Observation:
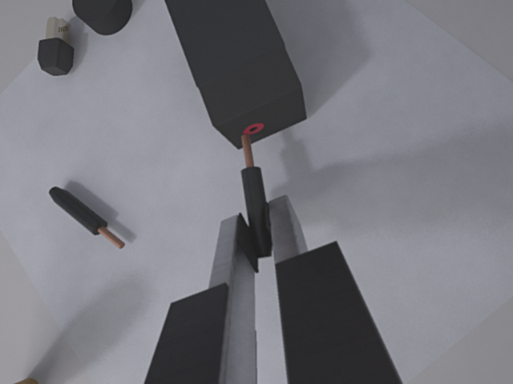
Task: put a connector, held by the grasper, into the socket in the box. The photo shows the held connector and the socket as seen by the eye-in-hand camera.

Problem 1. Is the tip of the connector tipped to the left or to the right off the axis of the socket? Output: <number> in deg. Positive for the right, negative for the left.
+11
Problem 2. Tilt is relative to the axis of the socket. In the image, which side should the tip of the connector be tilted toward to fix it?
Left
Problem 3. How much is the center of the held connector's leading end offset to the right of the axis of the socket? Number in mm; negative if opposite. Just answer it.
-5
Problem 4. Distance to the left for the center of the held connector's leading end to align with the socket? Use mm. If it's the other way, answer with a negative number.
-5
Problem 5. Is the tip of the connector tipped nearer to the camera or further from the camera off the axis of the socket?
Further
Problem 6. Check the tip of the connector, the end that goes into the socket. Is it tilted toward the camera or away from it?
Away from it
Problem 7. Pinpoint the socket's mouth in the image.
[253, 129]
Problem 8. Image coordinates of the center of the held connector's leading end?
[245, 135]
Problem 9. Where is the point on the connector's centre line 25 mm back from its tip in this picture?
[253, 184]
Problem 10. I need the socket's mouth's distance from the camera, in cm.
14.8 cm
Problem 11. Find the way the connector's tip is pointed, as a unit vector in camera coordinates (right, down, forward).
[-0.15, -0.95, 0.27]
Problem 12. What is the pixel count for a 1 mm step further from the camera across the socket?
0.8
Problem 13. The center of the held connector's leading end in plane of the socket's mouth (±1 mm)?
Yes
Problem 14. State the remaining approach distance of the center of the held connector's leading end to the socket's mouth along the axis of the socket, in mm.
0 mm
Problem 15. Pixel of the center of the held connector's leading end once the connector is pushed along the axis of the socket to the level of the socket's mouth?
[245, 134]
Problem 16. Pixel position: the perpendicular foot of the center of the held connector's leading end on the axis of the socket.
[253, 129]
